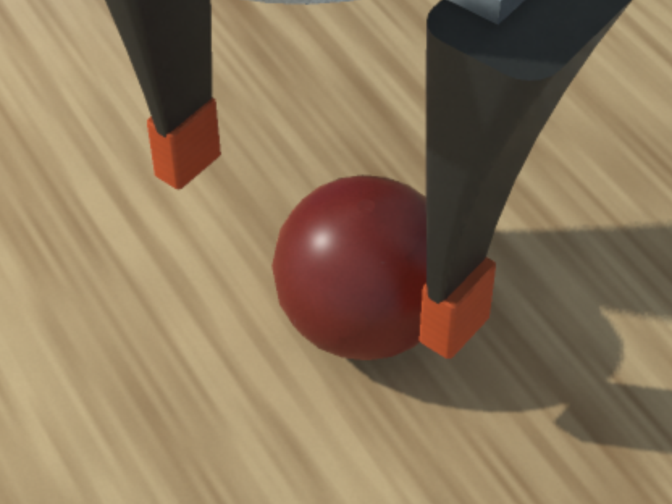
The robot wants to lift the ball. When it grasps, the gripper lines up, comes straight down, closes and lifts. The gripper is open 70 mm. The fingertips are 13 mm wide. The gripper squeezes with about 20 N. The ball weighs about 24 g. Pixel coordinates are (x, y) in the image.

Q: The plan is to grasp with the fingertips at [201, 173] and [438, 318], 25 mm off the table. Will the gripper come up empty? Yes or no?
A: No
